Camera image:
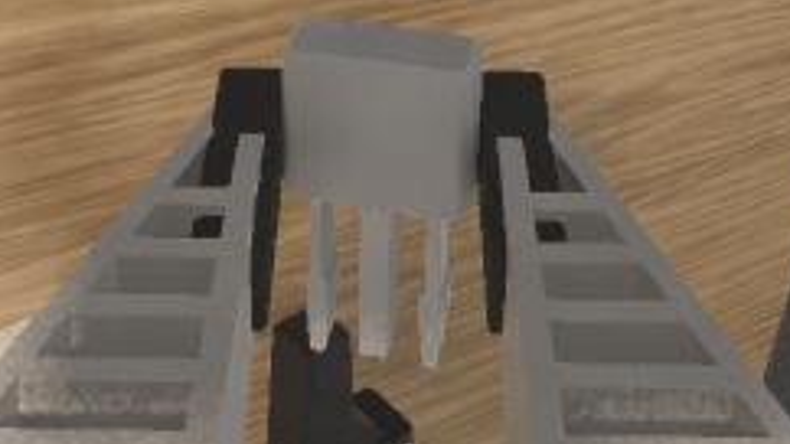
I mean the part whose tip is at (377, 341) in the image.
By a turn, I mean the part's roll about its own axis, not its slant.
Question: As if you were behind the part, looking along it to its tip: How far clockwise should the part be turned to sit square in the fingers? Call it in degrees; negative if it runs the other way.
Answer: -11
